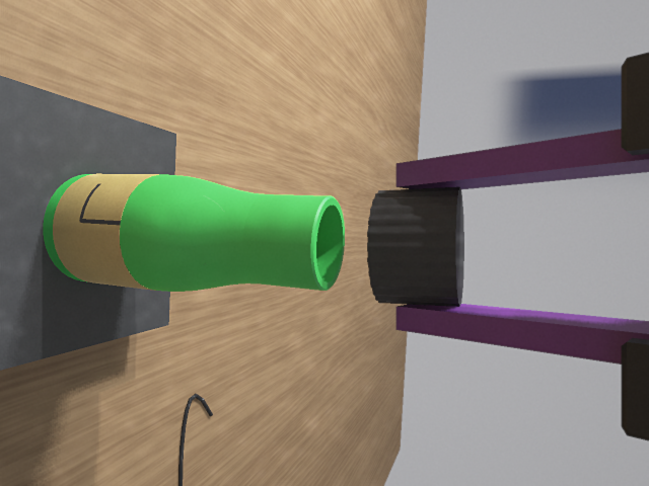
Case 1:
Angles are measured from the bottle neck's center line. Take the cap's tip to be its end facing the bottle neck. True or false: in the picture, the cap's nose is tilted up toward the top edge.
False
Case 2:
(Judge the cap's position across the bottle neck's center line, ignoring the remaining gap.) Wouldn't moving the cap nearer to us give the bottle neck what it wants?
Yes
